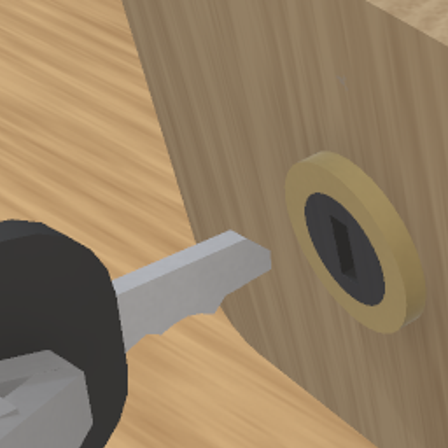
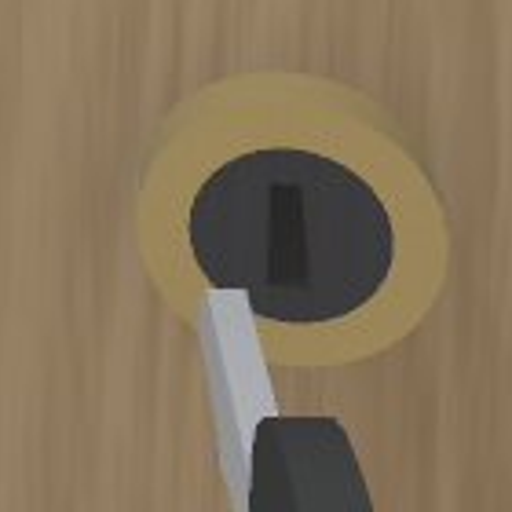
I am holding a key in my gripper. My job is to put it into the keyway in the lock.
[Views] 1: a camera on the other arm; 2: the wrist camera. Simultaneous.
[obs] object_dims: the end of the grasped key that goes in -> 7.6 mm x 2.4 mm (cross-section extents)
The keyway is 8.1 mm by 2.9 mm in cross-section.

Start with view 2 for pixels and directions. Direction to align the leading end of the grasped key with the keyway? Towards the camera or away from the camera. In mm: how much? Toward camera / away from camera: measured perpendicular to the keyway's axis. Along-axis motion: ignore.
away, 0.7 mm

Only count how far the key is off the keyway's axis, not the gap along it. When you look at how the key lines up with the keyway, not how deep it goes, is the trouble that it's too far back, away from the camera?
No

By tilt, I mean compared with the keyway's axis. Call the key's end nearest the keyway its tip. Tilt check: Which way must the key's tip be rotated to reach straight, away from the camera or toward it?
The tip must be rotated 10° toward the camera.

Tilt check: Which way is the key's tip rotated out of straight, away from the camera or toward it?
The tip is rotated 10° away from the camera.

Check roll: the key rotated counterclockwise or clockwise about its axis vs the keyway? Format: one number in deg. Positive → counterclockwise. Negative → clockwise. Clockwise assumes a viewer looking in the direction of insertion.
0

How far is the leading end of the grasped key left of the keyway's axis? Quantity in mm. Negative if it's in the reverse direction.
5.0

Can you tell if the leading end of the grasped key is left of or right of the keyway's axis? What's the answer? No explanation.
left
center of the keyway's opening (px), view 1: (344, 250)
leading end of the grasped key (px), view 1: (262, 255)
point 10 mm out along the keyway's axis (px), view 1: (268, 291)
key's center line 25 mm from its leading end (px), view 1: (59, 348)
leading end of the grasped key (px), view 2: (217, 314)
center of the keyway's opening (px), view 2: (290, 236)
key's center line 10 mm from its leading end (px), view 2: (247, 441)
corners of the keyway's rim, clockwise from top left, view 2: (269, 181), (314, 186), (310, 290), (266, 285)
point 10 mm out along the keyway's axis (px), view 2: (301, 373)
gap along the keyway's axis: 7.0 mm
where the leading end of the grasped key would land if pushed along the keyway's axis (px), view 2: (214, 223)
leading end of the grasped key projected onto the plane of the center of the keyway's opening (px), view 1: (315, 227)
